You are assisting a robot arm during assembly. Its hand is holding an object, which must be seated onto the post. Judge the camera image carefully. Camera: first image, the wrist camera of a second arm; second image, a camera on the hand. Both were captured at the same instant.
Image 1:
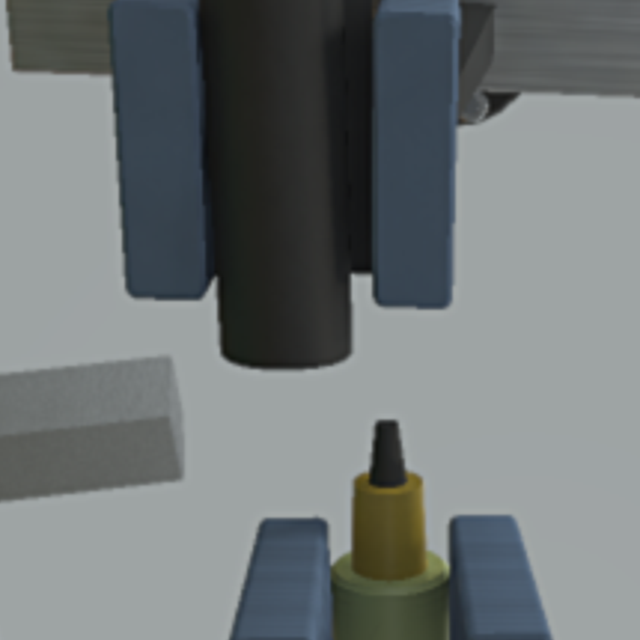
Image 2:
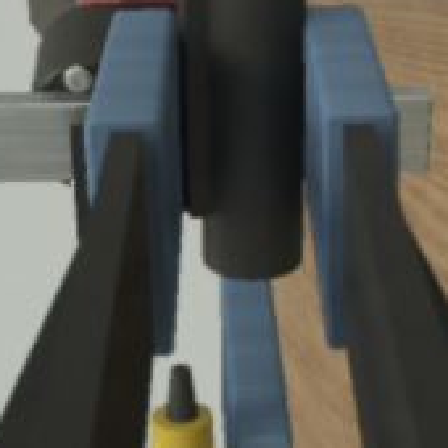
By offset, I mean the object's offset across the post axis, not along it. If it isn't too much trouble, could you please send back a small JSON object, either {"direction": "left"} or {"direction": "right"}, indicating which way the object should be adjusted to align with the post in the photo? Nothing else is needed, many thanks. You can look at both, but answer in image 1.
{"direction": "right"}
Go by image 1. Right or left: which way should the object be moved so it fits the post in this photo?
right
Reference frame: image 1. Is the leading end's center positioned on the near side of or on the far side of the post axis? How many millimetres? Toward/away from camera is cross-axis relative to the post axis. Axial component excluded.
9 mm to the near side
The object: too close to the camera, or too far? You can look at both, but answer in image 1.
Too close
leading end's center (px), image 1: [287, 354]
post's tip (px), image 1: [386, 422]
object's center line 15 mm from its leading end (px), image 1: [279, 188]
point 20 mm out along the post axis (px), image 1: [382, 222]
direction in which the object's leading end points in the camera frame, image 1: [-0.02, 0.90, 0.43]
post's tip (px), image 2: [180, 368]
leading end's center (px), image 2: [253, 259]
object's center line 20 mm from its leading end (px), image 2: [252, 105]
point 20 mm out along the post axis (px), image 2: [177, 210]
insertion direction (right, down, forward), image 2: [-0.02, 0.93, 0.36]
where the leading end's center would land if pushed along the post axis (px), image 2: [253, 332]
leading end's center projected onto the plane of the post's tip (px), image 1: [292, 454]
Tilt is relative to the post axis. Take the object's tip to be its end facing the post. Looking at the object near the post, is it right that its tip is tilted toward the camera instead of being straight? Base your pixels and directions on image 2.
No
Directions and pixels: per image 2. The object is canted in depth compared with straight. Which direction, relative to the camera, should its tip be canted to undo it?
Toward the camera
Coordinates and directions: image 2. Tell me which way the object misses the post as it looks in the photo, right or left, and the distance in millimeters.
Right, 9 millimeters
